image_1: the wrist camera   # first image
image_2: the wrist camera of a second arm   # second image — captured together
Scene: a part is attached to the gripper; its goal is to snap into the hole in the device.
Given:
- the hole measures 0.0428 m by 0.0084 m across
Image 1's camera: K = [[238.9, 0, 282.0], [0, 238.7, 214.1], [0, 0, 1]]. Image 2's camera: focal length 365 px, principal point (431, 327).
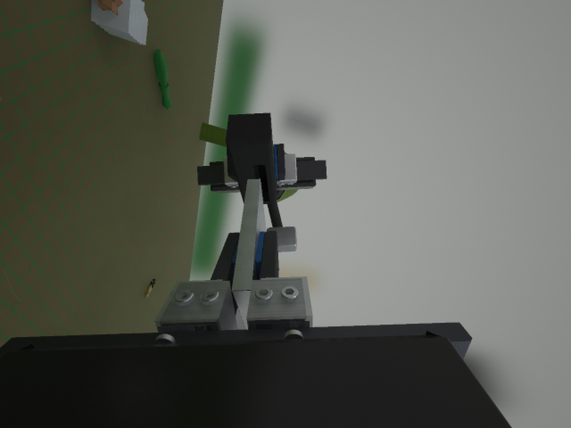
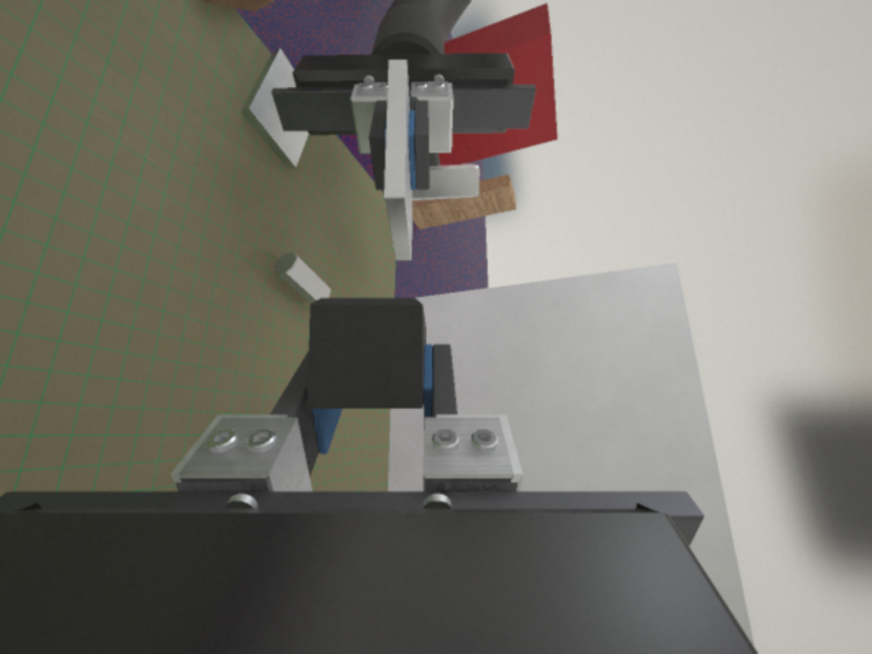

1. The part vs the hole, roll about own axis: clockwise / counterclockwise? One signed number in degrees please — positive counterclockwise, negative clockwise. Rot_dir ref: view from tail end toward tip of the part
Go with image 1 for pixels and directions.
0
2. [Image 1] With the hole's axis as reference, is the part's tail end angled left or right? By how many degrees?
2° left
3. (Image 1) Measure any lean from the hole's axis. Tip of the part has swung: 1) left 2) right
2
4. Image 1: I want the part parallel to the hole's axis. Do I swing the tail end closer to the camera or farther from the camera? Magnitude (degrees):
14° farther
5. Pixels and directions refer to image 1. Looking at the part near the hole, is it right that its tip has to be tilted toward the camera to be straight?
Yes
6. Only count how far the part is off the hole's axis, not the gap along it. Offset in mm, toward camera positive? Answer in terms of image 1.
20.3 mm
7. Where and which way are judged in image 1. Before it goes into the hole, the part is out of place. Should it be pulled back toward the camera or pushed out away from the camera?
Pushed out
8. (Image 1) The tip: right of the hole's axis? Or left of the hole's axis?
left
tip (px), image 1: (258, 207)
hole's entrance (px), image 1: (262, 185)
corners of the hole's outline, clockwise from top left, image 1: (252, 165), (265, 164), (269, 201), (259, 202)
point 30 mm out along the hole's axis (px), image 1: (261, 219)
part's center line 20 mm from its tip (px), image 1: (256, 232)
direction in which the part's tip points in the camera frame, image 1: [-0.02, -0.70, 0.72]
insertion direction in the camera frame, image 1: [-0.04, -0.85, 0.53]
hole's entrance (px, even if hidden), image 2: (394, 311)
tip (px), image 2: (399, 233)
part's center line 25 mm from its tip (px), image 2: (400, 180)
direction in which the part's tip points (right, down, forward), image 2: [0.01, 0.94, -0.33]
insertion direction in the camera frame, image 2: [0.00, 1.00, -0.10]
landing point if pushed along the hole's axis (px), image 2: (399, 319)
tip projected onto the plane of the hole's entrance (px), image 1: (258, 166)
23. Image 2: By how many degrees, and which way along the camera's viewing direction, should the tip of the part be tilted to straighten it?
14° away from the camera
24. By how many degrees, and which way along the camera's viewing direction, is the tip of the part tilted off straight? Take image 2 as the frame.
14° toward the camera
